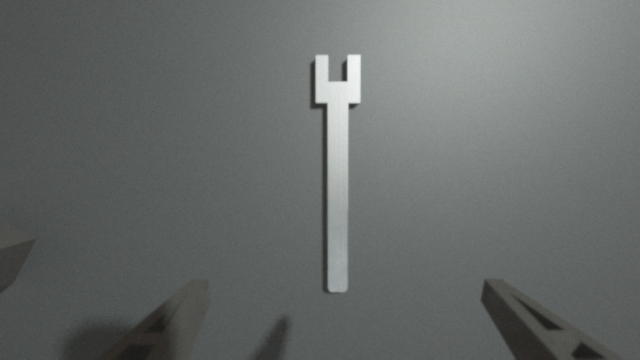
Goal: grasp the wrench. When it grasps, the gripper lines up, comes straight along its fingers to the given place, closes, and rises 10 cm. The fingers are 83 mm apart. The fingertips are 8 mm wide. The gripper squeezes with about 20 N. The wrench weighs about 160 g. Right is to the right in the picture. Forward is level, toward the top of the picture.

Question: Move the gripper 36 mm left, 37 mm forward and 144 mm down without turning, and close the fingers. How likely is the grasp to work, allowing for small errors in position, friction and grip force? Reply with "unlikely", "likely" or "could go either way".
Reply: unlikely
